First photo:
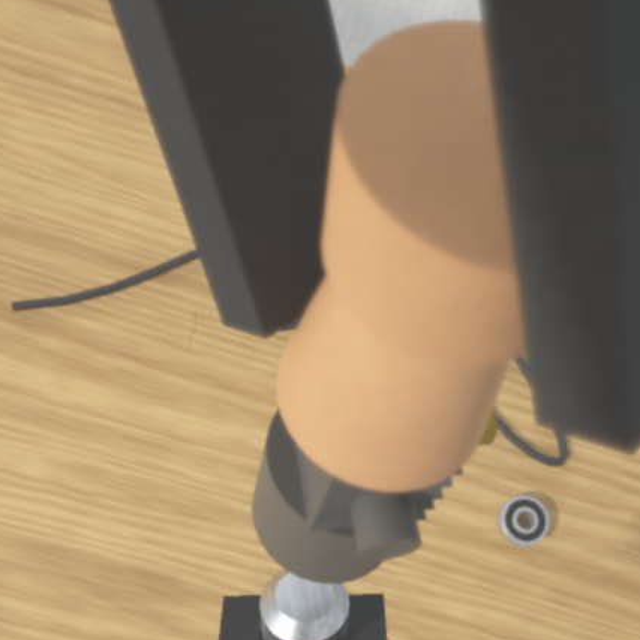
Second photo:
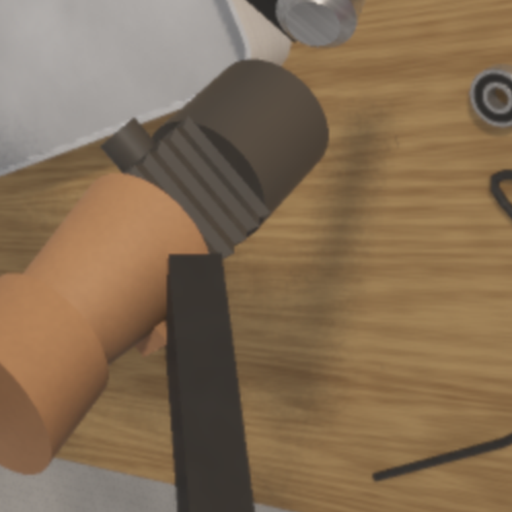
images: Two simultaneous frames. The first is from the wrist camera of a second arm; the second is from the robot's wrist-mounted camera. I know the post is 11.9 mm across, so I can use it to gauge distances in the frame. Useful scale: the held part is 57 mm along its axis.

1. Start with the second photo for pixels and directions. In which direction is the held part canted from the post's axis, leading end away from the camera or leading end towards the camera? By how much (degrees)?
Away, 1°

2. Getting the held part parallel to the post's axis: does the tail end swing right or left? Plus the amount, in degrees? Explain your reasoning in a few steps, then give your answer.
Leading end at [271, 115]
50 mm back along its center line: [28, 356]
If it were straight, that would be at [147, 434]
The difference has a component of 139.6 px left
At about 9.66 px/mm, that's 139.6 / 9.66 = 14.5 mm
Its tail end leans asin(14.5 / 50) = 17° that way, so its leading end points right
Answer: Right, 17°

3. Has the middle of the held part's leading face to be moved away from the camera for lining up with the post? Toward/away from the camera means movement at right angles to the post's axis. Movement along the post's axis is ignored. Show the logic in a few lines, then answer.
The second photo: leading end at [271, 115], post at [312, 24]
The first photo: leading end at [327, 510], post at [304, 595]
Let g be the gap along the axis, d the offset away from the second photo's camera, and s the offset to the right in the second photo
s ≈ -0.8 mm
In the second photo it looks 13.4 mm out along the axis: 0.63 g + 0.77 d = 13.4
In the first photo it looks 2.6 mm across the axis (right is positive): 0.84 d - 0.55 s = 2.6
Solving: g = 18.1 mm, d = 2.6 mm
Answer: No
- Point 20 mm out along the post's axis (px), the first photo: [305, 505]
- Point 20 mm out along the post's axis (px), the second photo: [278, 114]
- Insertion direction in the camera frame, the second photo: [0.35, -0.61, 0.71]
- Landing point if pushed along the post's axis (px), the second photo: [303, 35]
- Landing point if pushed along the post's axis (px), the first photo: [324, 589]

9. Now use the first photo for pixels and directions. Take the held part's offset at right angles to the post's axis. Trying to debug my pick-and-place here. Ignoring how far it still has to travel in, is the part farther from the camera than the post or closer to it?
Farther

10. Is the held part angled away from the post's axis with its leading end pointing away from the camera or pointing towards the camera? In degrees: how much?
Away, 15°

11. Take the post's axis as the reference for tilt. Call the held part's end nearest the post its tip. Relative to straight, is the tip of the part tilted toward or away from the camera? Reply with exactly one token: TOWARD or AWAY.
AWAY
